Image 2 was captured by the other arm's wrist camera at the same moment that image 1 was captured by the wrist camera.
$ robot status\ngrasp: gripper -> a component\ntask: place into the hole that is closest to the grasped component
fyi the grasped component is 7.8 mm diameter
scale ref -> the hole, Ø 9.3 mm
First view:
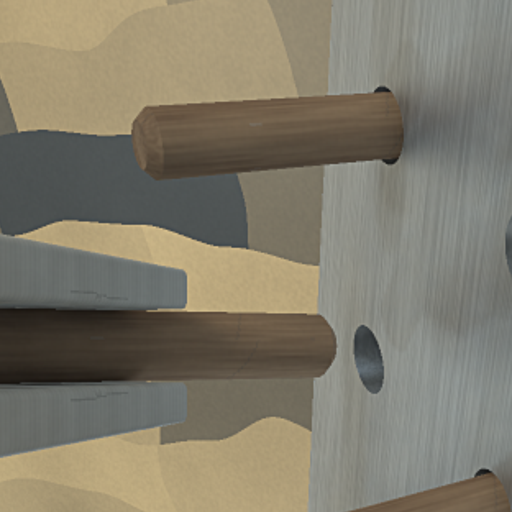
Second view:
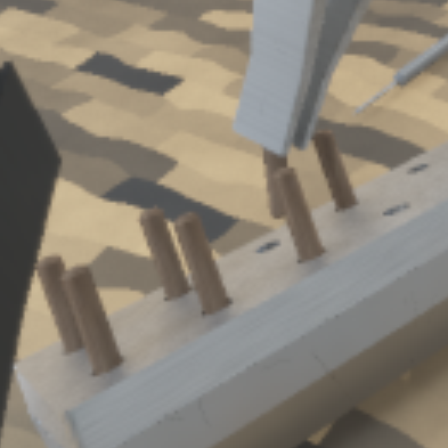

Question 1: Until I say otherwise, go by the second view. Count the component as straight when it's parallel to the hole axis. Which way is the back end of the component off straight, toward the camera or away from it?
Away from the camera, by 3°.

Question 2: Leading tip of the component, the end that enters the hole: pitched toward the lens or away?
Toward the lens

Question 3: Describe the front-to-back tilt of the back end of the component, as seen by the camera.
Leaning away from the camera

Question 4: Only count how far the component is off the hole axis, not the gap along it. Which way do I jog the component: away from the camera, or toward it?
away

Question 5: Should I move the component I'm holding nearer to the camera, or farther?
I should move it farther.

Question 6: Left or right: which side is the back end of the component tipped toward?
Right

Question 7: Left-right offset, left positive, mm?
-8 mm

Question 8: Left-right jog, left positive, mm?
8 mm
